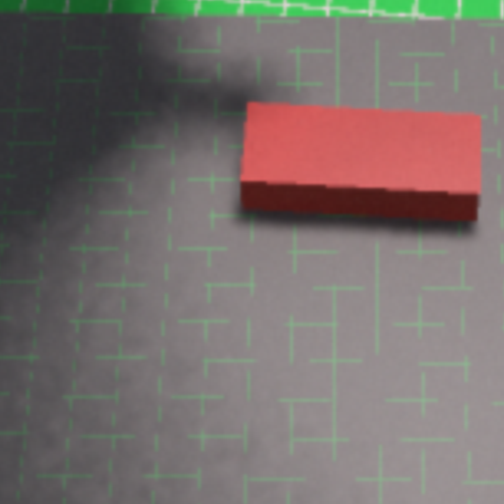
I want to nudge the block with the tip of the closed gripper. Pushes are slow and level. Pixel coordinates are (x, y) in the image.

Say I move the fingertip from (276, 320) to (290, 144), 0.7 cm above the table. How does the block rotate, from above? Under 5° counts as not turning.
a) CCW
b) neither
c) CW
c
